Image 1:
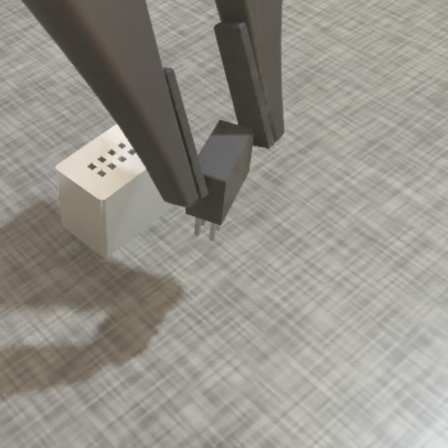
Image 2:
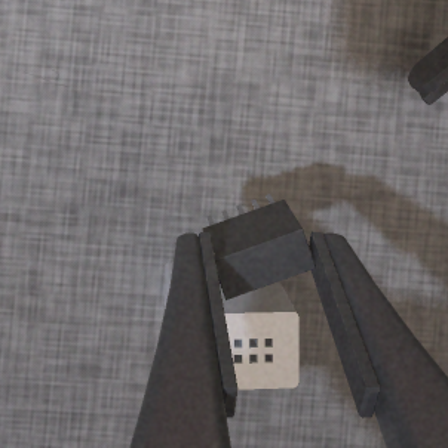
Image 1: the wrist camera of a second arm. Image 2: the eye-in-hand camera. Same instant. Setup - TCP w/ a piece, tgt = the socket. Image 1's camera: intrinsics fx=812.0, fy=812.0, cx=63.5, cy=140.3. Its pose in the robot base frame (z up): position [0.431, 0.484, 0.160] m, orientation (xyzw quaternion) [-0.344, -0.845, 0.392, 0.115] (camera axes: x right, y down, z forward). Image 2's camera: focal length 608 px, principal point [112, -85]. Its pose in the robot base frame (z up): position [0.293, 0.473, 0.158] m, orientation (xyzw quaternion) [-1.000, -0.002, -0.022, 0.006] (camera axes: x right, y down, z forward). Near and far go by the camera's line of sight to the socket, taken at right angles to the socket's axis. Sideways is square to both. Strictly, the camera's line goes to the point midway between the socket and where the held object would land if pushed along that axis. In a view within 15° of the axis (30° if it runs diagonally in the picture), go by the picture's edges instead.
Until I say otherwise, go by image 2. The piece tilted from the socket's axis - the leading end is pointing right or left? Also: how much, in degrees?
2° right

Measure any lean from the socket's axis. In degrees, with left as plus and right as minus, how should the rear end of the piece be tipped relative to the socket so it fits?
-2°

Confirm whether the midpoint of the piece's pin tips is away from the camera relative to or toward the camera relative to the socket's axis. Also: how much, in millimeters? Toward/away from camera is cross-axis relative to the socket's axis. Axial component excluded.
29 mm toward

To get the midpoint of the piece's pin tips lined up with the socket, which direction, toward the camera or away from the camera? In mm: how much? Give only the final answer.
29 mm away

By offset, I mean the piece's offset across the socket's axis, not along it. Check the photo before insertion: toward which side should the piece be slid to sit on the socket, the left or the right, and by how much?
The left, 13 mm

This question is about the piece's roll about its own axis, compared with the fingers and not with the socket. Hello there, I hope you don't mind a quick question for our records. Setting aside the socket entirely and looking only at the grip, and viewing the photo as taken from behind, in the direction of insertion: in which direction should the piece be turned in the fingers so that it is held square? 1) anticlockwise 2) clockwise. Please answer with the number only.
2

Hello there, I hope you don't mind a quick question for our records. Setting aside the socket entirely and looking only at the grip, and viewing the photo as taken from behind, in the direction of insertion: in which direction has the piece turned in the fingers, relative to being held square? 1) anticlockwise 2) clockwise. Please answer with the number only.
1

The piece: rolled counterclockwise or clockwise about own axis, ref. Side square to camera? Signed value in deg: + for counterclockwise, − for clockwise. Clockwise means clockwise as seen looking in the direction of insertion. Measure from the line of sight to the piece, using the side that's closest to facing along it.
-5

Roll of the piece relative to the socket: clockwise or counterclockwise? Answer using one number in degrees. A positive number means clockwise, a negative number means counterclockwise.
-20

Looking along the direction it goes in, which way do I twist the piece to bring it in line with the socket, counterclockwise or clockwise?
Twist it 20° clockwise.
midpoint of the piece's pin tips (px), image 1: [215, 216]
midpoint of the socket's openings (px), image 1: [117, 155]
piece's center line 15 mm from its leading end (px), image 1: [220, 166]
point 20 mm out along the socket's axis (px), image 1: [114, 92]
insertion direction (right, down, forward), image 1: [0.07, 0.74, 0.67]
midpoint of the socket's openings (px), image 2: [238, 351]
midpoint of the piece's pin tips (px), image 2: [241, 214]
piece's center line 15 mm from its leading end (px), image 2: [258, 250]
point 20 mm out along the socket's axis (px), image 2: [264, 424]
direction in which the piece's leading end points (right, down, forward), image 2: [-0.01, 0.01, 1.00]
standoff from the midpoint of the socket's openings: 2 mm
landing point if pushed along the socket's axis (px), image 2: [239, 211]
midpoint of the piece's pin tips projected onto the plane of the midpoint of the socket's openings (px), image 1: [215, 220]

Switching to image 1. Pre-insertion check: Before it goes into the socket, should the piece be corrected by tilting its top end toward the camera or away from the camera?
Its top end should be tilted 2° toward the camera.

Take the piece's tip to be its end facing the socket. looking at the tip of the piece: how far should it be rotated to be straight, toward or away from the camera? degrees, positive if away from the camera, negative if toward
+2°
